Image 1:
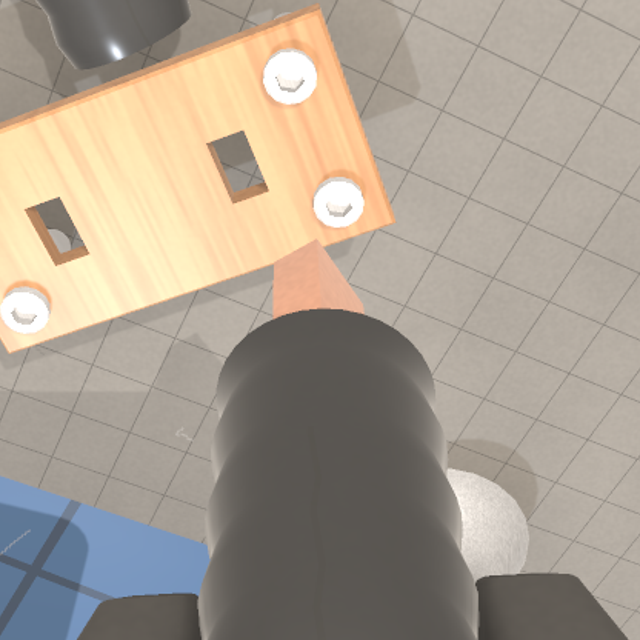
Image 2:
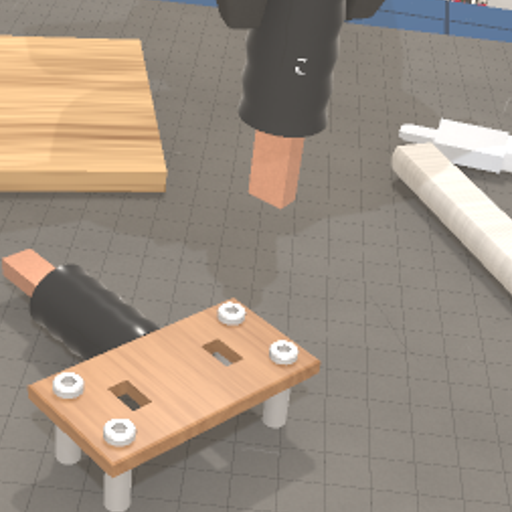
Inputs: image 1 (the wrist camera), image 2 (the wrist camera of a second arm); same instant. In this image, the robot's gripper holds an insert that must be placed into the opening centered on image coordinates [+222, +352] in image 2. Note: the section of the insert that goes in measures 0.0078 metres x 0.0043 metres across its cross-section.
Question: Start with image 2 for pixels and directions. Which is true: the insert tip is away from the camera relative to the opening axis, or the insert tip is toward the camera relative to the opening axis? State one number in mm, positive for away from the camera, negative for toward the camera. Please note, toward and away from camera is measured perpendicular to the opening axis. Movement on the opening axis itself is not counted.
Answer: 6.1

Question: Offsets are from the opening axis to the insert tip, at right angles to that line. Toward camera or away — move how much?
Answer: 6.1 mm toward the camera.

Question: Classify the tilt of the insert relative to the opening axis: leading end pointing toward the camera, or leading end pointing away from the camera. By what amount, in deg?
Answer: away, 2 deg

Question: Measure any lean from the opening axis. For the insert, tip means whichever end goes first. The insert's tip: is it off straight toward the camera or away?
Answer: Away, by 2°.

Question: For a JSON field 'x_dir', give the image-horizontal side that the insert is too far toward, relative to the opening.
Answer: right

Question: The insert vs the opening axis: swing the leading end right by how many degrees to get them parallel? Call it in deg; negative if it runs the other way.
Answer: 1

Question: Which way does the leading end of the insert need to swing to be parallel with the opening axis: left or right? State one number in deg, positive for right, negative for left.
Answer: 1

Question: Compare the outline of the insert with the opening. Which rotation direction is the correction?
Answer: Clockwise

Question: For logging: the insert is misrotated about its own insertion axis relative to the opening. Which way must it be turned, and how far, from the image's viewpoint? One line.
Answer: clockwise 12 degrees
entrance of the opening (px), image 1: (238, 167)
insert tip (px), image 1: (318, 281)
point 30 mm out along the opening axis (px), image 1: (227, 293)
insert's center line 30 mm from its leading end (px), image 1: (333, 525)
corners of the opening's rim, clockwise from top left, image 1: (206, 143), (243, 129), (269, 191), (232, 204)
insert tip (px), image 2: (271, 197)
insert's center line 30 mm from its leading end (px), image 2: (291, 49)
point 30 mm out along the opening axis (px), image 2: (235, 225)
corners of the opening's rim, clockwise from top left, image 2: (200, 346), (218, 338), (244, 358), (226, 366)
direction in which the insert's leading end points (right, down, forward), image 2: [-0.11, 0.77, 0.62]
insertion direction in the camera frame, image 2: [-0.10, 0.80, 0.59]
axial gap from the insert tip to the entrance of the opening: 33.4 mm
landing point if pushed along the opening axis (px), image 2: (254, 337)
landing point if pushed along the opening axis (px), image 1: (308, 143)

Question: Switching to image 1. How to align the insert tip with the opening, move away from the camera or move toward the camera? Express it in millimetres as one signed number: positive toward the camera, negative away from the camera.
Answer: -3.1

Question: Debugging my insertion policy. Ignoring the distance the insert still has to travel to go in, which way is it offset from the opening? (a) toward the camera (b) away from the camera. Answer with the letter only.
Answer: a
